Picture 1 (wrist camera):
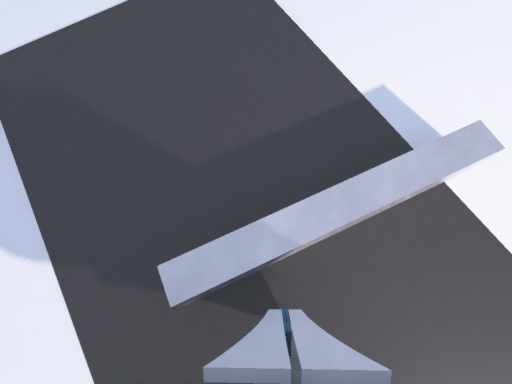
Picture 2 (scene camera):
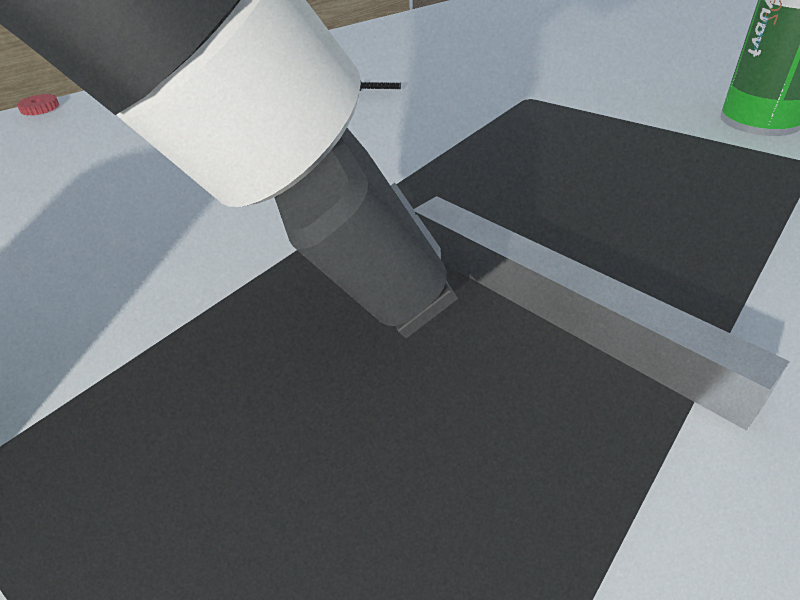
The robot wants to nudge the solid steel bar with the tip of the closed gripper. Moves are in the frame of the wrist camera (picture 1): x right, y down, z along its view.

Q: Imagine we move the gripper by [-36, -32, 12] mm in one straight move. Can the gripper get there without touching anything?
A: No
